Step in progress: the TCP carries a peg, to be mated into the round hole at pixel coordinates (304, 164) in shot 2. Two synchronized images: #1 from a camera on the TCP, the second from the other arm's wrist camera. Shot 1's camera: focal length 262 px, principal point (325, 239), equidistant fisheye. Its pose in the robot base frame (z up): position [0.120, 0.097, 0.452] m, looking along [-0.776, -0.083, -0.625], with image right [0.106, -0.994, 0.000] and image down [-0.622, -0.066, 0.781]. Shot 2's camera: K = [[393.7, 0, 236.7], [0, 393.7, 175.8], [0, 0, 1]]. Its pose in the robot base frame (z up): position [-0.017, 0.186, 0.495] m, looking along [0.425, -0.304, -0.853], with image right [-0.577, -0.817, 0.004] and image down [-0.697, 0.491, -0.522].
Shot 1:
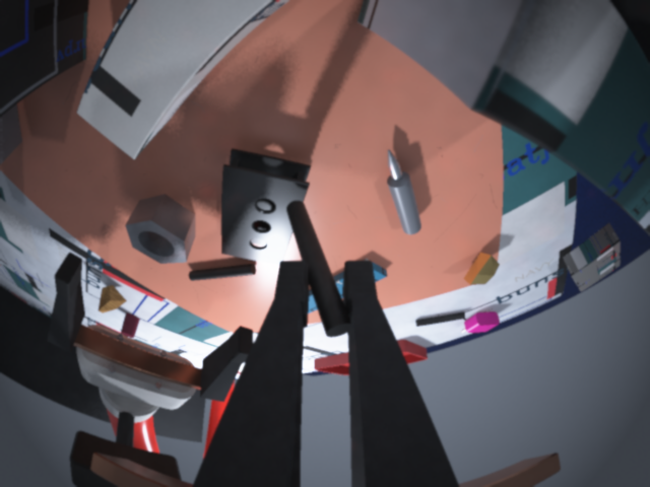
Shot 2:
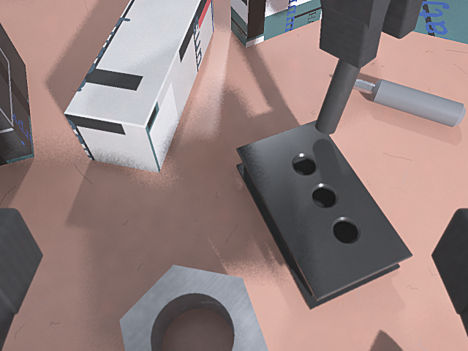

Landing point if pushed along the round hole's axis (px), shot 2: (322, 137)
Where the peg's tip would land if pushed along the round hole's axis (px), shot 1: (296, 198)
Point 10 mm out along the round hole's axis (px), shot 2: (309, 149)
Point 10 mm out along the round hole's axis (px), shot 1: (261, 222)
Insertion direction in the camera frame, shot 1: [0.00, -0.78, 0.63]
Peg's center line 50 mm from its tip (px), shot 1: (331, 309)

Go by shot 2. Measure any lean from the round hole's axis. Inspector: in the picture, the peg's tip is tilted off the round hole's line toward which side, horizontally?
Left

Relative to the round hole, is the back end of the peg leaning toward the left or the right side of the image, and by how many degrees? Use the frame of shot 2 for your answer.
Toward the right side, 3.6 degrees
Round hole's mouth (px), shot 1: (265, 206)

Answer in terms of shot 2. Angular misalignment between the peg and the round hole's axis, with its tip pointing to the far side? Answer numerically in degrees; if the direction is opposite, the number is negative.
-17.4

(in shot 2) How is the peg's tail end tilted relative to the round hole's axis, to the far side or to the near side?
Far side
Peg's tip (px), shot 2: (325, 127)
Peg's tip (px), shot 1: (295, 208)

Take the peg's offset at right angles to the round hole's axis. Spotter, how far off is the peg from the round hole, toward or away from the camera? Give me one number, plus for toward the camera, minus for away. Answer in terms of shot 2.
-15.2 mm

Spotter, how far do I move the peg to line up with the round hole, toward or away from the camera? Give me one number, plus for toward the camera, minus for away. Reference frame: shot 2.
+15.2 mm
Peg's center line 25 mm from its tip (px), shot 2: (347, 70)

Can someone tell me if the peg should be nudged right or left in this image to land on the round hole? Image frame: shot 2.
It should be nudged left.

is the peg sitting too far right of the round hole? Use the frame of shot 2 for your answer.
yes

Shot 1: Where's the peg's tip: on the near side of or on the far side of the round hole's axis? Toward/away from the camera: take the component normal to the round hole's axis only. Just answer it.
Near side

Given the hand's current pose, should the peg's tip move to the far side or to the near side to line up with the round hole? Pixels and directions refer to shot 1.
Far side
